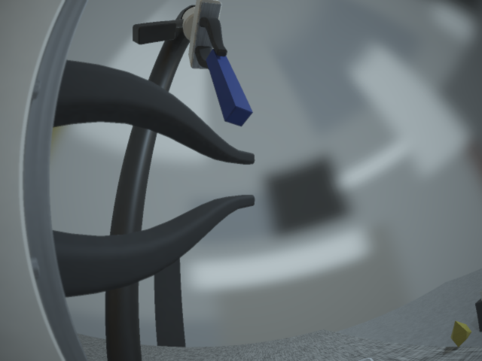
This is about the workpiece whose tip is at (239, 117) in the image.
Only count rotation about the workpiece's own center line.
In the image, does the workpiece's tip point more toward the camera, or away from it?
toward
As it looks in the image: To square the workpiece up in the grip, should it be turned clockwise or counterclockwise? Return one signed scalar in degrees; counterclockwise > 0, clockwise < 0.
+20
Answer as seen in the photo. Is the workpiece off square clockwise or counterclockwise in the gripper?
clockwise
